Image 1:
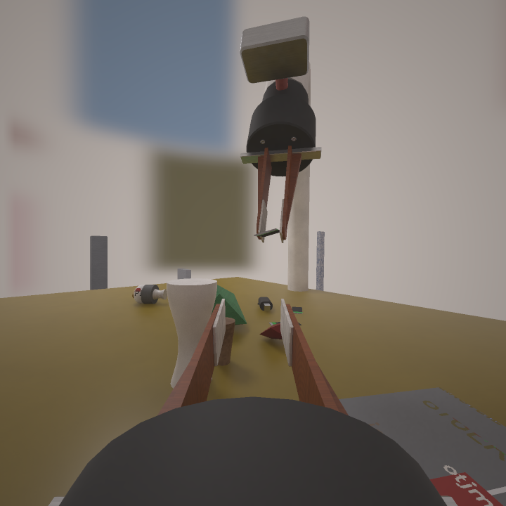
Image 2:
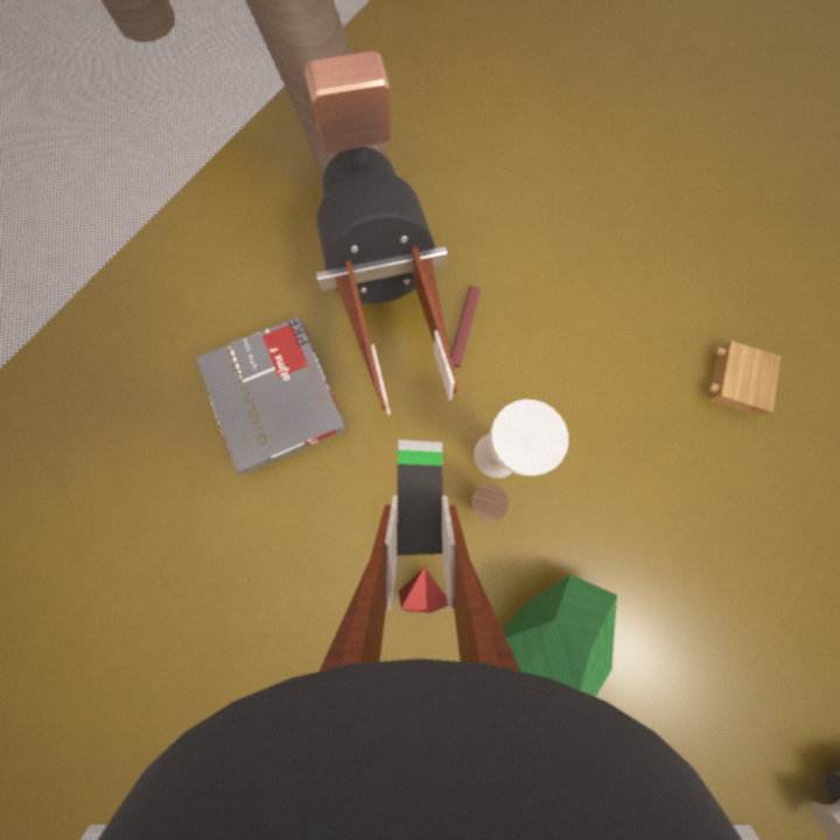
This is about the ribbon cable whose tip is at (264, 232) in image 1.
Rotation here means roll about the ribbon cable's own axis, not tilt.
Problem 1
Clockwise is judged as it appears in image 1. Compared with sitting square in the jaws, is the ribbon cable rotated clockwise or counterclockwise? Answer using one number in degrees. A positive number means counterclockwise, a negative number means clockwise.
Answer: +17

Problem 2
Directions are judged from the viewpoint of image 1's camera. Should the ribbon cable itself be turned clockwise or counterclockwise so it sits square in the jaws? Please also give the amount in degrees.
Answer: clockwise, 17°

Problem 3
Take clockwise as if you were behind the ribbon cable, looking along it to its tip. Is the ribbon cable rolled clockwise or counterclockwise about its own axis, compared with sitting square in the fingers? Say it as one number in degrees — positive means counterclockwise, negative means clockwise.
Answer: -17

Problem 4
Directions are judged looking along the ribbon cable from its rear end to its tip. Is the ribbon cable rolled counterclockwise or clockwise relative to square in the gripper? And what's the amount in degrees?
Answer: clockwise, 17°
